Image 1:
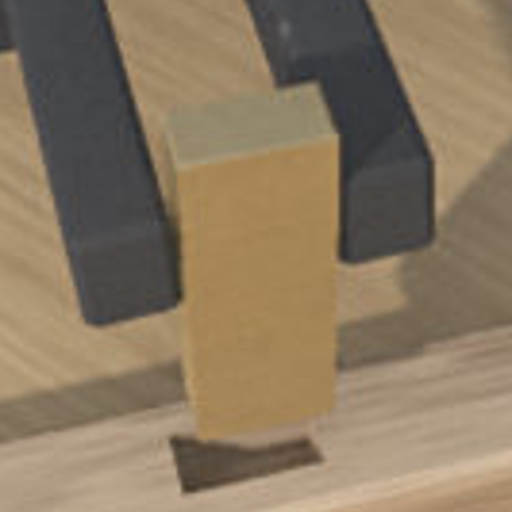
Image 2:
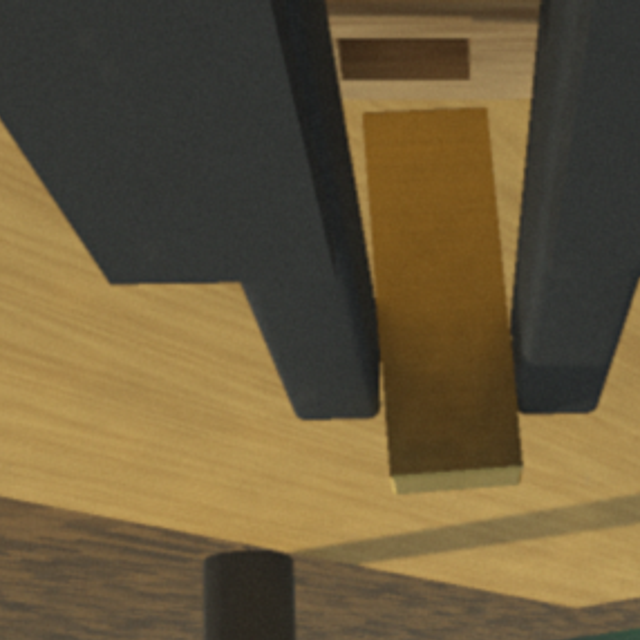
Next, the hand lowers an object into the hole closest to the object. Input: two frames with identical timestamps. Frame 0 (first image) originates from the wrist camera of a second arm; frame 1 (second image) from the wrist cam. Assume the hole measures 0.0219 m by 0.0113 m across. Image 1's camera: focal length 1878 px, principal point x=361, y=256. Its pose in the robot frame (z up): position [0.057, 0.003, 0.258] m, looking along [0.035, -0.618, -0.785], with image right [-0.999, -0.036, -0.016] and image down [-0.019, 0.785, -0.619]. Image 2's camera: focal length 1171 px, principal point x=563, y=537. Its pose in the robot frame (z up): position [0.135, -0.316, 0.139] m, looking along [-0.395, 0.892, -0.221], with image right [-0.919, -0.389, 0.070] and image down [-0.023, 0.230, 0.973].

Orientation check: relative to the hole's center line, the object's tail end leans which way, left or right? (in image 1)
Right

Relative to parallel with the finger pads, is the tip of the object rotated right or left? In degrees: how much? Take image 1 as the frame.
Left, 2.9°

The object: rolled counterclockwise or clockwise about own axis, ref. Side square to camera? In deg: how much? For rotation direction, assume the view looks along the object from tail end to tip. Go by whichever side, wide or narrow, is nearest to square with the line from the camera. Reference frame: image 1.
Counterclockwise, 12.2°
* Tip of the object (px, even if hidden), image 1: x=260, y=402
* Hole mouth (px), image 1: x=245, y=448
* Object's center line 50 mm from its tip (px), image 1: x=251, y=183
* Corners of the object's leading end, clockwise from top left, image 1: x=190, y=394, x=315, y=366, x=330, y=411, x=203, y=440
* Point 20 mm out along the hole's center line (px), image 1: x=236, y=374
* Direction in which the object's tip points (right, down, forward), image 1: [-0.02, 0.62, 0.79]
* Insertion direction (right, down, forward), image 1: [0.02, 0.62, 0.79]
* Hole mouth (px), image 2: x=405, y=60
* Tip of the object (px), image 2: x=425, y=124
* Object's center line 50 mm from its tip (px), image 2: x=451, y=411
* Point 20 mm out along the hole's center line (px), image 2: x=410, y=168
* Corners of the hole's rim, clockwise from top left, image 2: x=335, y=38, x=471, y=38, x=470, y=80, x=341, y=80
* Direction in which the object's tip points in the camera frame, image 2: [-0.10, -0.97, 0.21]
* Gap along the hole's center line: 1.18 cm
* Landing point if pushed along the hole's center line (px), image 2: x=422, y=61
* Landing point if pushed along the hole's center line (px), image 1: x=264, y=445

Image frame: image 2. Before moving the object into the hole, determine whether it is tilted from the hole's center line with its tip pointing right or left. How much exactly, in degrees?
Left, 2.0°

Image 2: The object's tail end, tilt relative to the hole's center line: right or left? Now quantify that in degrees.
Right, 2.0°
